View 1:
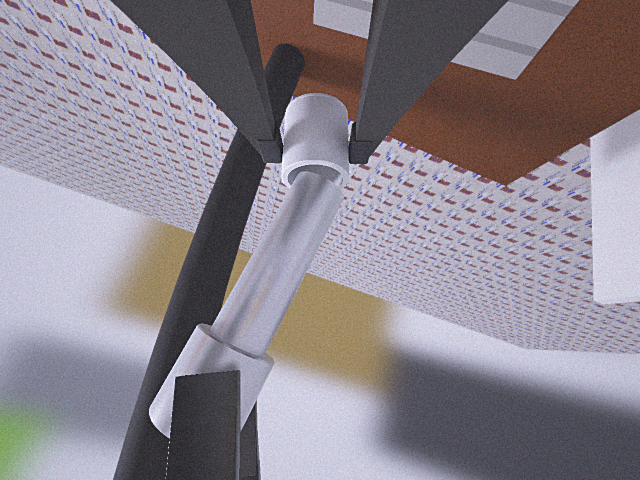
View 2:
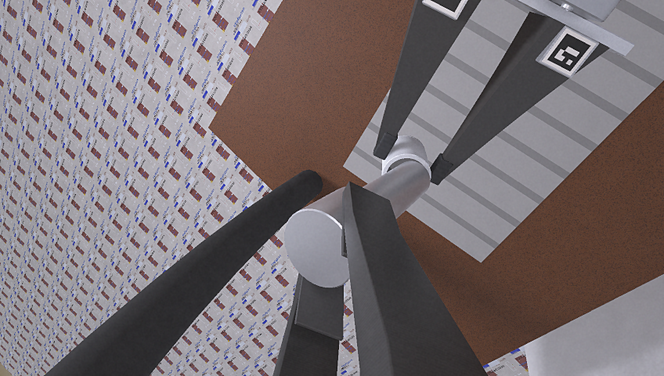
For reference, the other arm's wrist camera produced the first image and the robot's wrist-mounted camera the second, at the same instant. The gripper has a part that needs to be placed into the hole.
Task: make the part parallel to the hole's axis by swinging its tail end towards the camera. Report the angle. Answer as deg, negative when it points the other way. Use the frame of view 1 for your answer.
4
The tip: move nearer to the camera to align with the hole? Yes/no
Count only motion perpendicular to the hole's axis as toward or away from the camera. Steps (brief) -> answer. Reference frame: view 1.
View 1: tip at (320, 187), hole at (315, 180)
View 2: tip at (411, 179), hole at (406, 176)
Let g be the gap along the axis, d the offset away from view 1's camera, and s the offset to the right in view 1
s ≈ 2.3 mm
In view 1 it looks 3.0 mm out along the axis: 0.86 g + 0.51 d = 3.0
In view 2 it looks 3.0 mm across the axis (right is positive): -0.59 d + 0.81 s = 3.0
Solving: g = 4.6 mm, d = -1.9 mm
So: No
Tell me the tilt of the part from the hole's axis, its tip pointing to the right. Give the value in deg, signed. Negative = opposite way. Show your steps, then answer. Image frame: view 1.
Tip at (320, 187)
50 mm back along its center line: (260, 298)
If it were straight, that would be at (318, 312)
The difference has a component of 58.5 px to the left
At about 2.76 px/mm, that's 58.5 / 2.76 = 21.2 mm
Its tail end leans asin(21.2 / 50) = 25° that way, so its tip points to the right
So: 25
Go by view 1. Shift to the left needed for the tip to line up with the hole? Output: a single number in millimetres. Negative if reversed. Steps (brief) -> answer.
Tip at (320, 187), hole at (315, 180)
Gap along the axis ≈ 4.6 mm
Pushed straight in, it lands at (320, 177)
Its miss has a component of 5.4 px to the right
Scale that way ≈ 2.4 px/mm
Offset = 5.4 / 2.4 = 2.3 mm
So: 2.3
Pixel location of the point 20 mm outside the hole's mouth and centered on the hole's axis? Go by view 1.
(314, 224)
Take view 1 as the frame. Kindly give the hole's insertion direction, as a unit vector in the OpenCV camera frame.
[0.02, -0.94, 0.34]
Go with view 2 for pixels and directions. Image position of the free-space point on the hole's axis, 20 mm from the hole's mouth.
(408, 192)
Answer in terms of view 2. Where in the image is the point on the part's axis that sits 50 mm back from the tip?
(373, 207)
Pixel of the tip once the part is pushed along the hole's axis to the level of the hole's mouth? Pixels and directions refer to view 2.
(411, 175)
